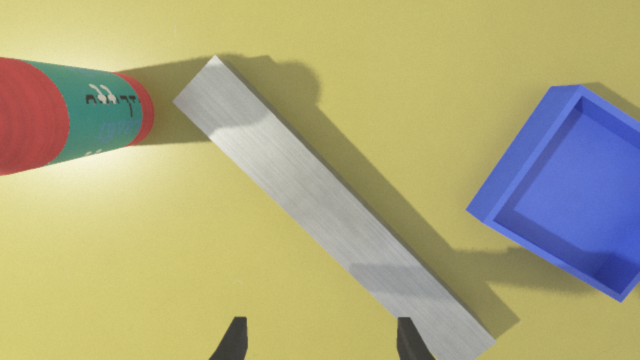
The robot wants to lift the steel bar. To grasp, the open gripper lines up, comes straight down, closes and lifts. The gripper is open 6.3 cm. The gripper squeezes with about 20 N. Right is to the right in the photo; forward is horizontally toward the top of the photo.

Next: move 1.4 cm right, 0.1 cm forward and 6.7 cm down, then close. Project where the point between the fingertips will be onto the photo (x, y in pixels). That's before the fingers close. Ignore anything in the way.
(345, 260)

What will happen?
A finger hits the steel bar on the way in.

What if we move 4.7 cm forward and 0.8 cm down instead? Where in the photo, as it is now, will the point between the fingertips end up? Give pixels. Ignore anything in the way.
(322, 221)
